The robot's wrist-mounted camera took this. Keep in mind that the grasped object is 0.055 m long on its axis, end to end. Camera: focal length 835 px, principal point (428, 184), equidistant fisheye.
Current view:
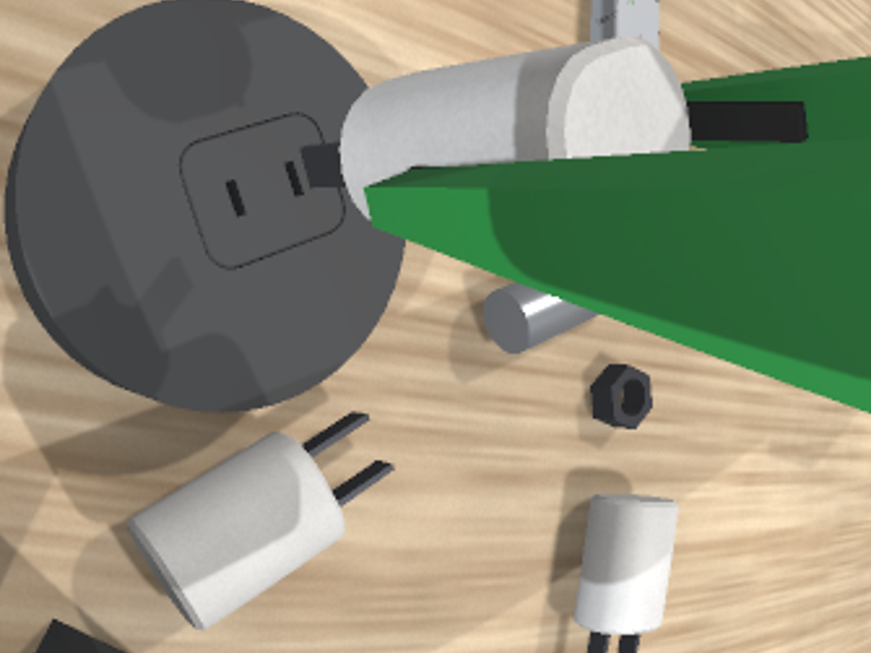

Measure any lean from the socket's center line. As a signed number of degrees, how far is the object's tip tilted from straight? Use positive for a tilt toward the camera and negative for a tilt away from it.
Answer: +4°
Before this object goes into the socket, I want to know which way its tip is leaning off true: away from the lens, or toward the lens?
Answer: Toward the lens
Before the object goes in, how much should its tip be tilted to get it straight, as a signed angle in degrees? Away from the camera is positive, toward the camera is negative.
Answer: +4°
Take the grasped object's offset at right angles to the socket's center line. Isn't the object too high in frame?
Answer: Yes
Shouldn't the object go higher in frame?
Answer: No
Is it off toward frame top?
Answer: Yes
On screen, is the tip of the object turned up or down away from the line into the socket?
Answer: up
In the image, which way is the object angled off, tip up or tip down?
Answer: Tip up
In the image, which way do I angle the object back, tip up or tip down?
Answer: Tip down
